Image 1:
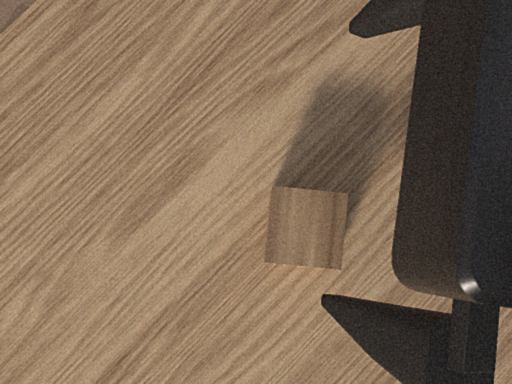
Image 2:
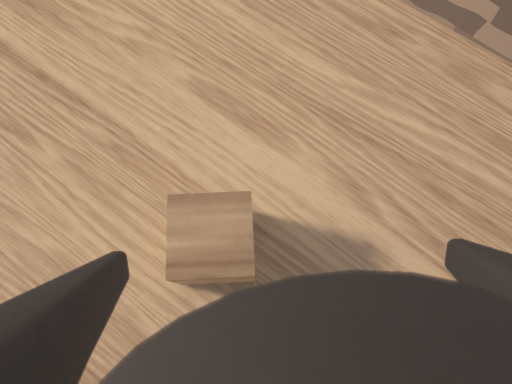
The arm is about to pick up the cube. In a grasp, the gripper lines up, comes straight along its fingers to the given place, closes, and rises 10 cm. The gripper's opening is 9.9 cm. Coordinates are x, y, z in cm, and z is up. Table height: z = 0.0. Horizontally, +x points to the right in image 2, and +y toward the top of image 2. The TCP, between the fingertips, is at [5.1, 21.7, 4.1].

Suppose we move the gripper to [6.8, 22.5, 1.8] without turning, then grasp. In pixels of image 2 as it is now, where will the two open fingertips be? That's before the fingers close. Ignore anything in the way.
[196, 248] and [460, 238]

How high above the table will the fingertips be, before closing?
1.8 cm

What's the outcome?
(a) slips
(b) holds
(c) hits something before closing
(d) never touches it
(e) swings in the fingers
c

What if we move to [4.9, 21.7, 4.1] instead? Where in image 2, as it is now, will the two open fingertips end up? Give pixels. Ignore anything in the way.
[123, 264] and [441, 253]

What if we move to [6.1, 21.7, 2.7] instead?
[172, 268] and [457, 258]

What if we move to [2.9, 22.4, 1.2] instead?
[97, 253] and [351, 244]

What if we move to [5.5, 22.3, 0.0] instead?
[171, 258] and [407, 249]
